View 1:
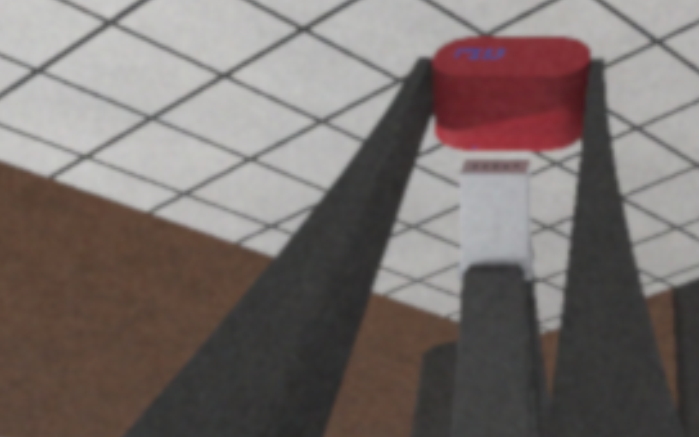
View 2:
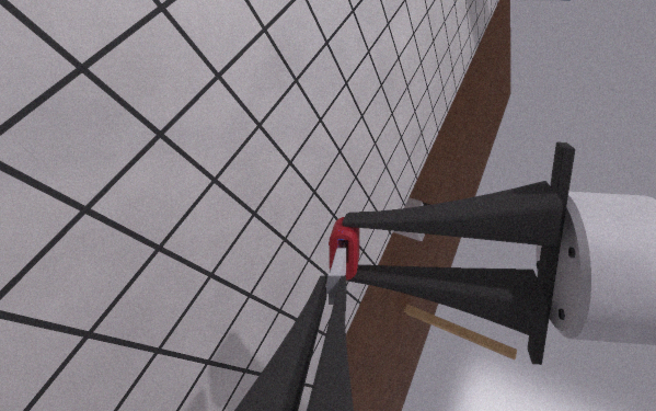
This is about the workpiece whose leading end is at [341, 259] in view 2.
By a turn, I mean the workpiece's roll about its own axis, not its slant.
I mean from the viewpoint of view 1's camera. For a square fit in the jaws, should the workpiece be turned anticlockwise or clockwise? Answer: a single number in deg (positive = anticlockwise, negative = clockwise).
0.0
